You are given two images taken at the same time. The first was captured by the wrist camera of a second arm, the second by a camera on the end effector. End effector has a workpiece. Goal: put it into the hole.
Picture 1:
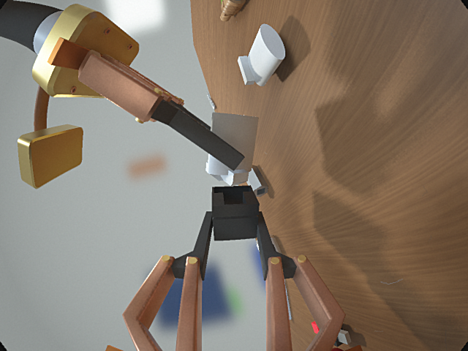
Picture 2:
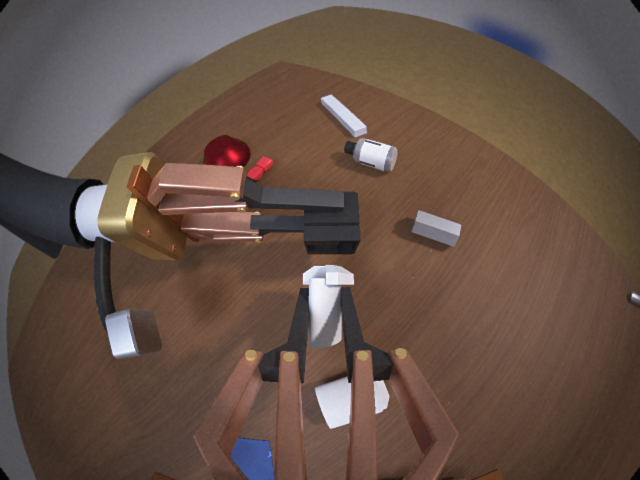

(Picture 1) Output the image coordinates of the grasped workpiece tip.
[229, 181]
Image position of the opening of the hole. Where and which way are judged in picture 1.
[233, 194]
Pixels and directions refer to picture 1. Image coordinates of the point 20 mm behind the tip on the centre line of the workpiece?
[232, 152]
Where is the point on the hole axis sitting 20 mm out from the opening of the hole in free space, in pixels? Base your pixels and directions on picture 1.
[233, 167]
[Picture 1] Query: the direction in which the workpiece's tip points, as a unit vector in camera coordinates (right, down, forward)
[-0.11, 0.93, 0.34]
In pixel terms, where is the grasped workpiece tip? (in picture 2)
[326, 266]
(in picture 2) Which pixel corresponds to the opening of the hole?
[331, 248]
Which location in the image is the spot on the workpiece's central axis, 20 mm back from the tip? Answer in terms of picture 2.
[326, 301]
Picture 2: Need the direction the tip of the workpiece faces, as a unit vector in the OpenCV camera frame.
[0.00, -0.98, 0.19]
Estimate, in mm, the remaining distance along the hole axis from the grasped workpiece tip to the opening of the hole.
11.3 mm
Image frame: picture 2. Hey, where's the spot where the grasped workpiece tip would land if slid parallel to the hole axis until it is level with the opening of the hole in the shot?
[326, 246]
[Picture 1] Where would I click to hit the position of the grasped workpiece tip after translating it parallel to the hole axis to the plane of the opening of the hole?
[229, 196]
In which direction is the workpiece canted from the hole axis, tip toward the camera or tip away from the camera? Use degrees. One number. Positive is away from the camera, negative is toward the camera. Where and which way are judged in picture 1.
0
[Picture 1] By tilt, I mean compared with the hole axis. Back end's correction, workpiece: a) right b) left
b
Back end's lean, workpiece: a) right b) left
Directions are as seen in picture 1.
a
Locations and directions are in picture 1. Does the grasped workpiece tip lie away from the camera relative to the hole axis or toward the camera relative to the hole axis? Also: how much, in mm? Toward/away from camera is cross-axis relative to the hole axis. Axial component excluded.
toward, 3.4 mm
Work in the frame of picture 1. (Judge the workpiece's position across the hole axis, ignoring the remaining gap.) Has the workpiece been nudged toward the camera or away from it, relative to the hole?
Toward it
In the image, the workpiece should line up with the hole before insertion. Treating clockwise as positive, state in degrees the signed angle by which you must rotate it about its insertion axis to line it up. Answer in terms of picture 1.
+26°
